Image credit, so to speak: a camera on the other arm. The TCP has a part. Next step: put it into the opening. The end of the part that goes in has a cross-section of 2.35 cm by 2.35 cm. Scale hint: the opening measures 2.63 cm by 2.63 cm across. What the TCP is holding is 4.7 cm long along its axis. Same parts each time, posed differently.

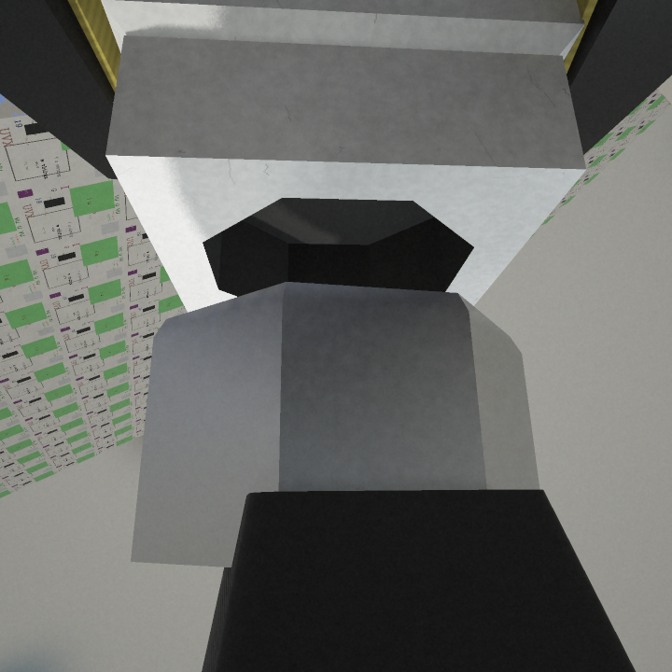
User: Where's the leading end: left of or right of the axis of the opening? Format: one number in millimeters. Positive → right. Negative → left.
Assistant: -0.3
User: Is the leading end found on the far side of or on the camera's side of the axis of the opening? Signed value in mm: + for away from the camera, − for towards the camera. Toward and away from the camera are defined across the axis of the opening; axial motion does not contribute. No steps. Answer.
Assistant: -14.3
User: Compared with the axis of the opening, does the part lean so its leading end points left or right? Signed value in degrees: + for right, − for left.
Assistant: 0
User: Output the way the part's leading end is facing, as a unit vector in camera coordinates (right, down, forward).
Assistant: [-0.01, -0.95, 0.32]

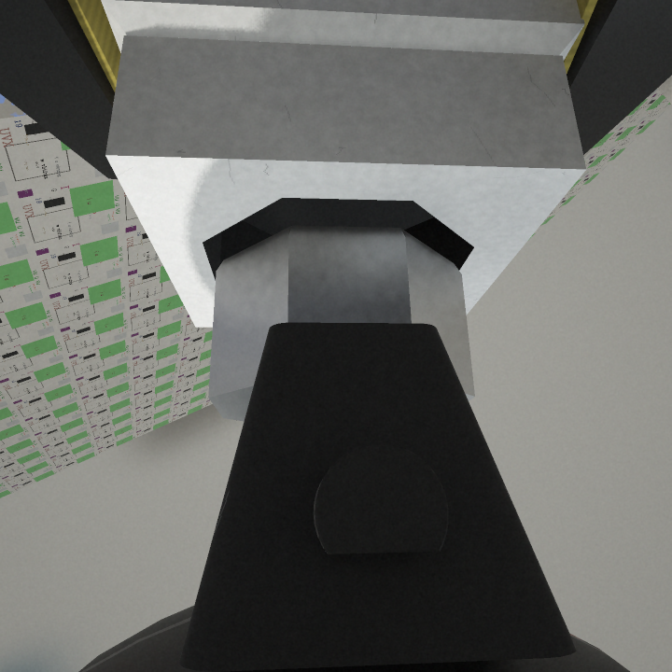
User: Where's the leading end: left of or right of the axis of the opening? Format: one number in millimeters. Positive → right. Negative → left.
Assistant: 0.0
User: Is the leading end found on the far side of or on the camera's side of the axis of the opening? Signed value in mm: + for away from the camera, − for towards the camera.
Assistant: 0.0
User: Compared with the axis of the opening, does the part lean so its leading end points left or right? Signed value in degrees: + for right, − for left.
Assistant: 0
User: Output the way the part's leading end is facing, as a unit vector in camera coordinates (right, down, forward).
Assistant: [-0.02, -0.94, 0.33]

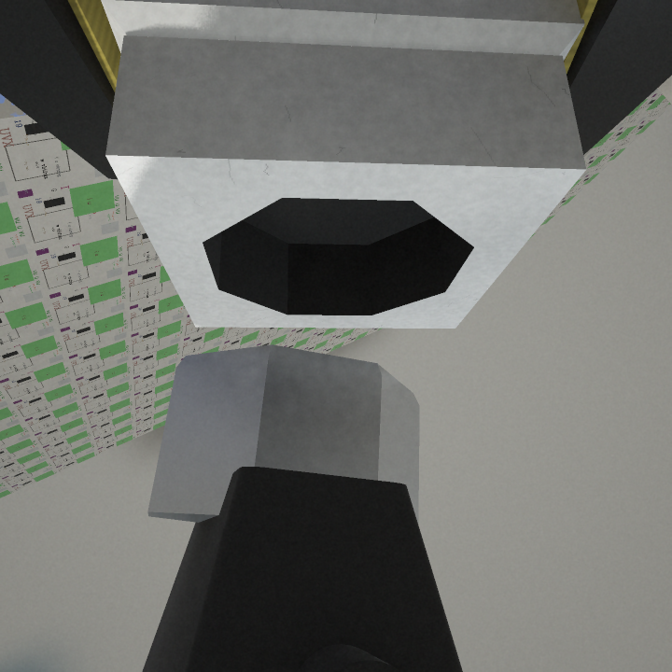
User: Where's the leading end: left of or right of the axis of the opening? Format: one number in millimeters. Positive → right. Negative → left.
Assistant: -4.5
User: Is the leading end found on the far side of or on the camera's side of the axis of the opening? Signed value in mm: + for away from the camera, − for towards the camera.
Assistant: 2.7
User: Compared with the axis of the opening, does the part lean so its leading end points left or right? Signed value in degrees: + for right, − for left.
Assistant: 5
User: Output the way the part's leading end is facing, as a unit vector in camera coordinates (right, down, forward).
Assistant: [0.07, -0.92, 0.38]

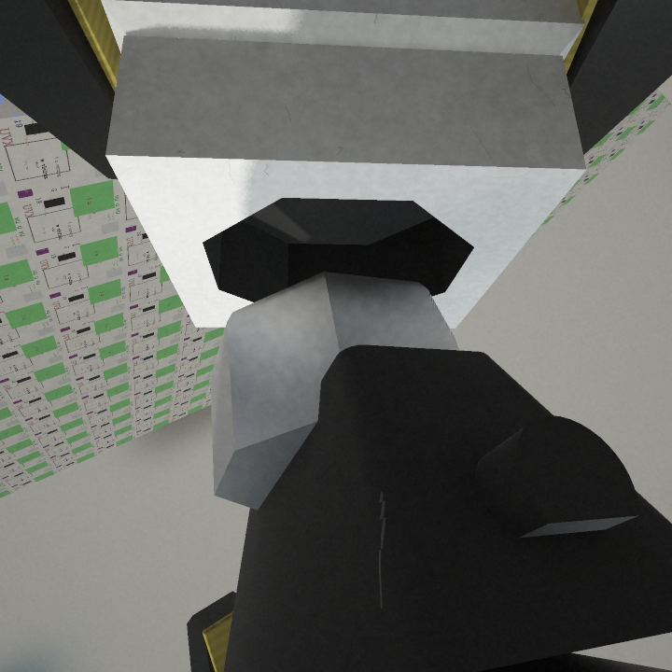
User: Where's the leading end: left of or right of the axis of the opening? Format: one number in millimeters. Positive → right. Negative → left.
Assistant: -0.7
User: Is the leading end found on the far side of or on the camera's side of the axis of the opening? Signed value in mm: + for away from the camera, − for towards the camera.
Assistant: 1.8
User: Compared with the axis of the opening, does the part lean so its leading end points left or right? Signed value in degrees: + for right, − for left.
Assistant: -8
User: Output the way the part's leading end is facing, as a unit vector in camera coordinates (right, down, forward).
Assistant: [-0.16, -0.82, 0.55]

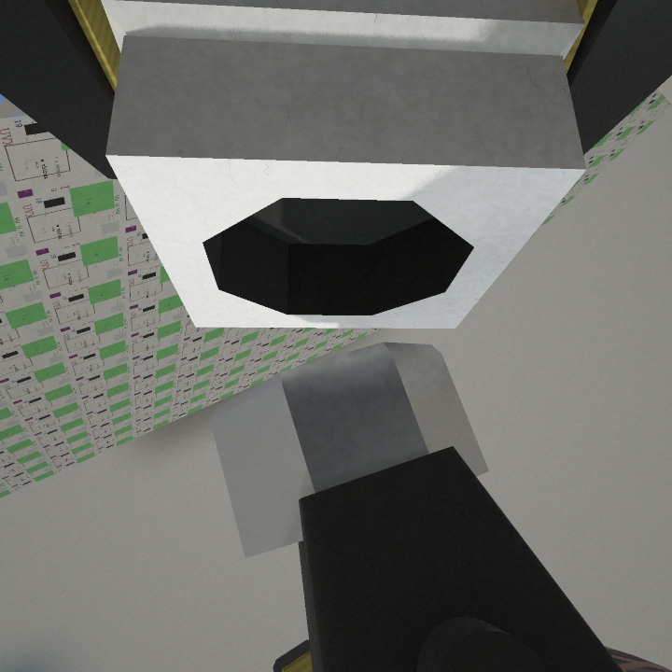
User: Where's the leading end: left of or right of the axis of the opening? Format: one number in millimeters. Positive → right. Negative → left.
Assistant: -1.6
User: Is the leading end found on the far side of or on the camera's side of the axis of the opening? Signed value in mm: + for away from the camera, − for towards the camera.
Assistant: 4.2
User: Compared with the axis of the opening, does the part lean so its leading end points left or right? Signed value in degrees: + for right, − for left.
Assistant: -17
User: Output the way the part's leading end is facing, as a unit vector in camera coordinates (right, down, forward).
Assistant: [-0.31, -0.90, 0.29]

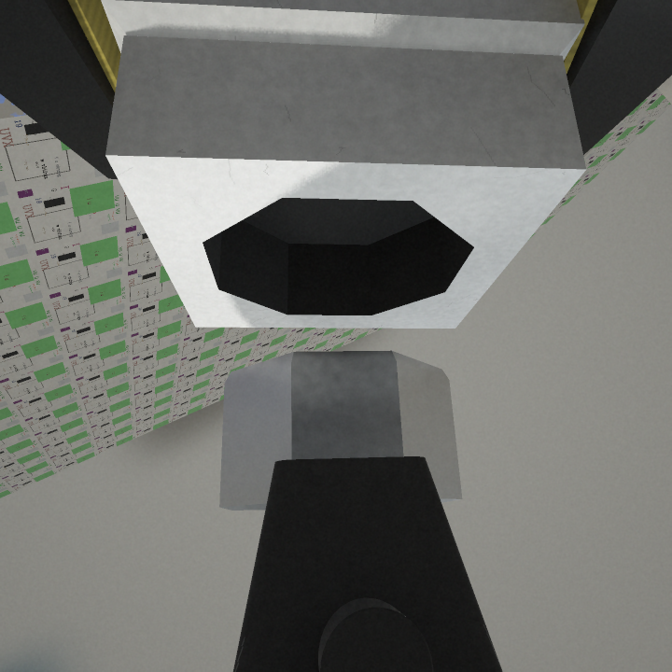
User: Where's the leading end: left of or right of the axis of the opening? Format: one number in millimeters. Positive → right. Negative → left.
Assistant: -0.4
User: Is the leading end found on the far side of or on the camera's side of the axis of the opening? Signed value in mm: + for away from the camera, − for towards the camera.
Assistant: 8.0
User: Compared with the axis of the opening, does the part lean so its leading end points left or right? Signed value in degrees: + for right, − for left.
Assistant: -1
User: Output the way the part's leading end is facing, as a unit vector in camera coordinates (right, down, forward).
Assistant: [-0.03, -0.94, 0.34]

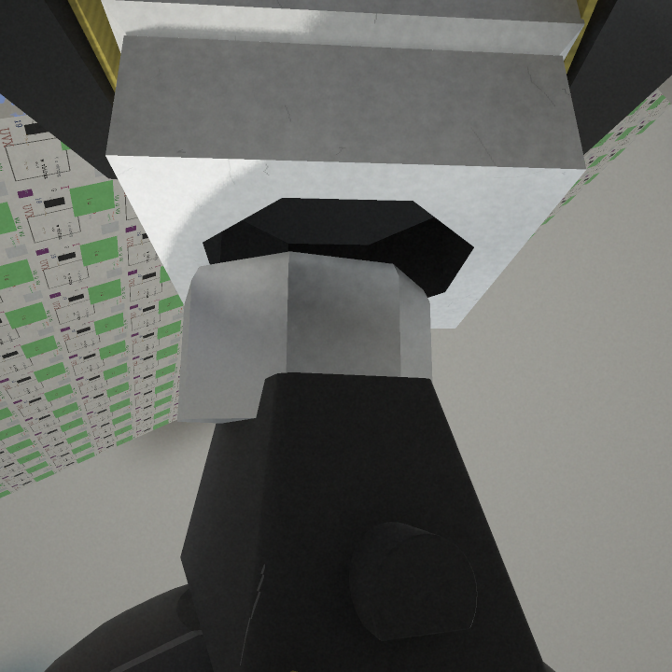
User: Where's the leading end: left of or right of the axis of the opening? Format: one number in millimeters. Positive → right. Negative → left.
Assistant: -3.3
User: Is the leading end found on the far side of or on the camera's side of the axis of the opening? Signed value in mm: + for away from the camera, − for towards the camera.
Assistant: -0.2
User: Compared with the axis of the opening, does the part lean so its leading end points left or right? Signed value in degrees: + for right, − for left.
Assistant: 1
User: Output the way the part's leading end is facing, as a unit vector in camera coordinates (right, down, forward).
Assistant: [0.00, -0.98, 0.19]

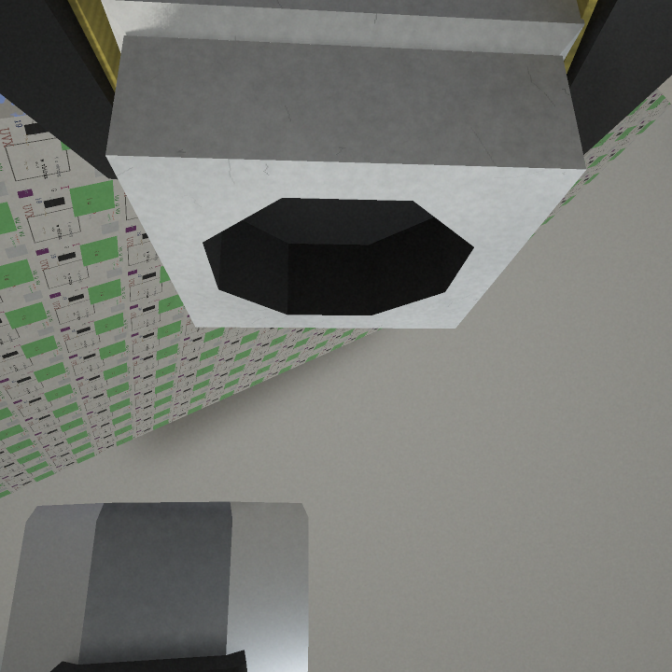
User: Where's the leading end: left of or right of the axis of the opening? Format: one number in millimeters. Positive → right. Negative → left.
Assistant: -15.0
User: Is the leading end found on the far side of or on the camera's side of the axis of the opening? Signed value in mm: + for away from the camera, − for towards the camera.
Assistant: 5.0
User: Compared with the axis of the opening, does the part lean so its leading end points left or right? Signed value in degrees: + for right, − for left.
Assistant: 0
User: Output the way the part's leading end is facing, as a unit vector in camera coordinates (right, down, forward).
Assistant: [-0.01, -0.94, 0.33]
